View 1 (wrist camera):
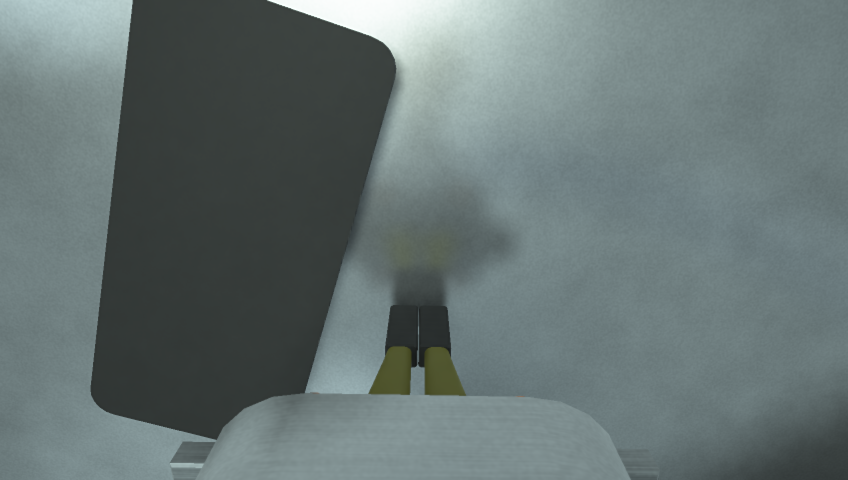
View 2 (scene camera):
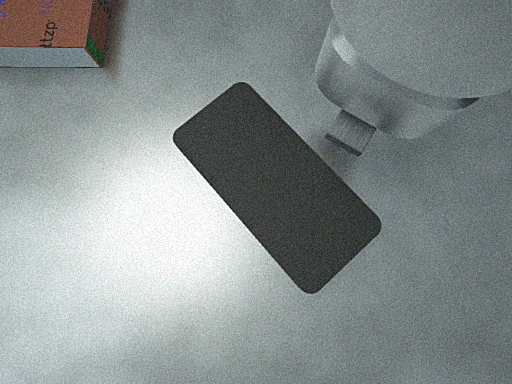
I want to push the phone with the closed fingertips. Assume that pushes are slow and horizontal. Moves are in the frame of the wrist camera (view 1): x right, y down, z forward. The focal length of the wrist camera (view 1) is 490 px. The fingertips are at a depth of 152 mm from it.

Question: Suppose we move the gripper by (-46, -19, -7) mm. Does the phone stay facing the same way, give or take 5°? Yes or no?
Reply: Yes
